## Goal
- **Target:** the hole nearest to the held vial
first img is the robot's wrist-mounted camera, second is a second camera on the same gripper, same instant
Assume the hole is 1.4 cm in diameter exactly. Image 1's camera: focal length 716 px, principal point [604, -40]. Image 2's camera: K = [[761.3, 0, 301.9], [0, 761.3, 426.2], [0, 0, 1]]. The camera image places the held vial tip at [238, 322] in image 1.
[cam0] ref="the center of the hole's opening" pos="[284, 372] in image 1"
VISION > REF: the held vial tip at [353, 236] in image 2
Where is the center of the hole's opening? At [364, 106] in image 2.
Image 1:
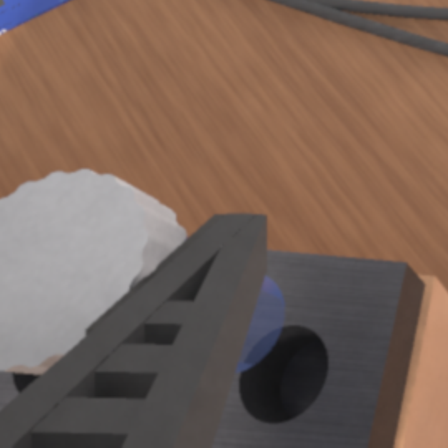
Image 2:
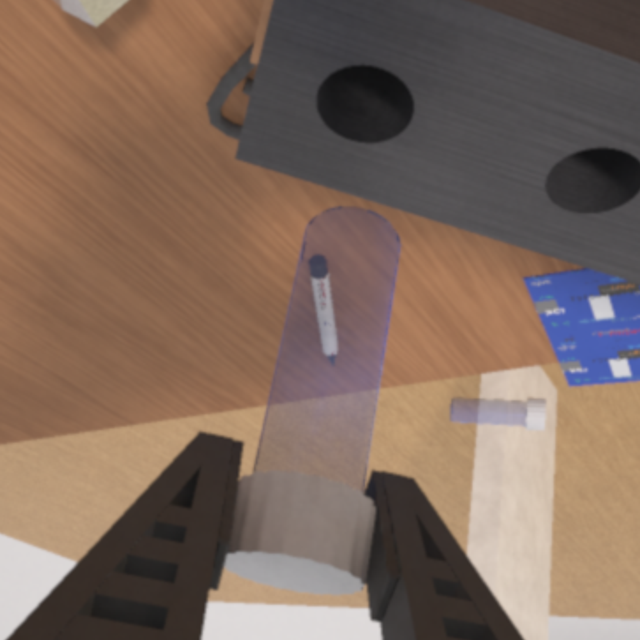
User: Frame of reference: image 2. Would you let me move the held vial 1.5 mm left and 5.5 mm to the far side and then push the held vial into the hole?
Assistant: No. That move goes the wrong way. Move the held vial 1.5 mm left and 5.5 mm to the near side. Then slide it straight in.
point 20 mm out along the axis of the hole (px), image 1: [239, 362]
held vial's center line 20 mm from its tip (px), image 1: [179, 304]
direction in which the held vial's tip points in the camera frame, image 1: [-0.07, 0.54, 0.84]
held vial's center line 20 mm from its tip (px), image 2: [330, 360]
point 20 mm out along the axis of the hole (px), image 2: [344, 219]
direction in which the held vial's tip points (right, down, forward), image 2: [0.17, -0.90, 0.41]
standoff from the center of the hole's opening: 18.2 mm
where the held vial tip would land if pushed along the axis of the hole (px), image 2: [370, 136]
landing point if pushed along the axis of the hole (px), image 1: [278, 336]
